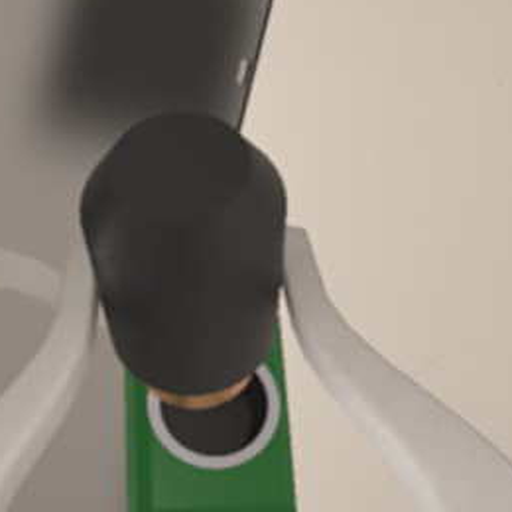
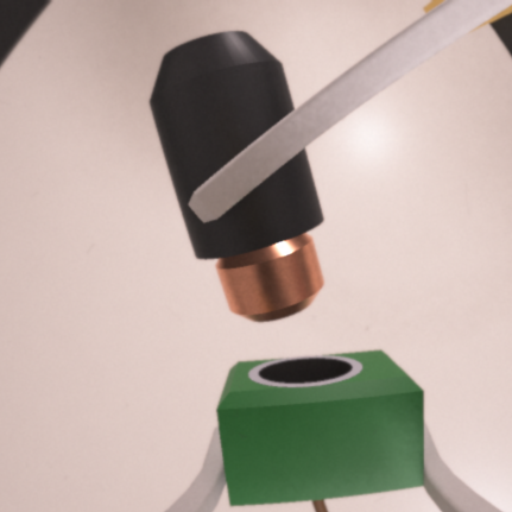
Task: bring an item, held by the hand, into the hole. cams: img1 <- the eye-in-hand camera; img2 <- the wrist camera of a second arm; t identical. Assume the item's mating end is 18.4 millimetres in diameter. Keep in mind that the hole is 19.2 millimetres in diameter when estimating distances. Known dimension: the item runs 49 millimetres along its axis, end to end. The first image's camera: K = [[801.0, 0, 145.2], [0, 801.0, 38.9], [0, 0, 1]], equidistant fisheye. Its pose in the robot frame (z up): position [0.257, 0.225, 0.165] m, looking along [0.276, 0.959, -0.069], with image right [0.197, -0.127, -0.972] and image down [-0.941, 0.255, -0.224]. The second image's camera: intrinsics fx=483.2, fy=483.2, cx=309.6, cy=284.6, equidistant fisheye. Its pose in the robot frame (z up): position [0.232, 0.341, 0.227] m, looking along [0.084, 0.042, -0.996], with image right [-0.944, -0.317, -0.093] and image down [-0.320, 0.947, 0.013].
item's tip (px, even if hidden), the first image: [196, 362]
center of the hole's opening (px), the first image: [214, 403]
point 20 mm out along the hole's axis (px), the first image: [239, 377]
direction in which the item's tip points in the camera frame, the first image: [0.09, 0.75, 0.65]
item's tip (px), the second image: [280, 307]
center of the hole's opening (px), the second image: [305, 369]
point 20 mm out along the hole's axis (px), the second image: [298, 271]
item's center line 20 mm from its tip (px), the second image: [250, 204]
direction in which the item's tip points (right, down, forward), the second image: [0.26, 0.92, 0.29]
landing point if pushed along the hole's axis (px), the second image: [286, 378]
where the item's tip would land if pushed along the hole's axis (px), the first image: [183, 382]

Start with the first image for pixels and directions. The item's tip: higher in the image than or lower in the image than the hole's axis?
higher

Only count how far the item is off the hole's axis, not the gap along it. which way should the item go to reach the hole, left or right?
right

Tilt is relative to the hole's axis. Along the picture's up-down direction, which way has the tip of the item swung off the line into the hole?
Downward

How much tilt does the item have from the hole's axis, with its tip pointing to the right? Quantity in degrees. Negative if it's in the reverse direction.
11

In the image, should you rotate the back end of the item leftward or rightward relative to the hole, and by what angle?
Rightward, 11°

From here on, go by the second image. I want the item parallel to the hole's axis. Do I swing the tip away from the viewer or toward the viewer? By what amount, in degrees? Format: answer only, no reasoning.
11 degrees toward

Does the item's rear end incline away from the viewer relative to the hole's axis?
no
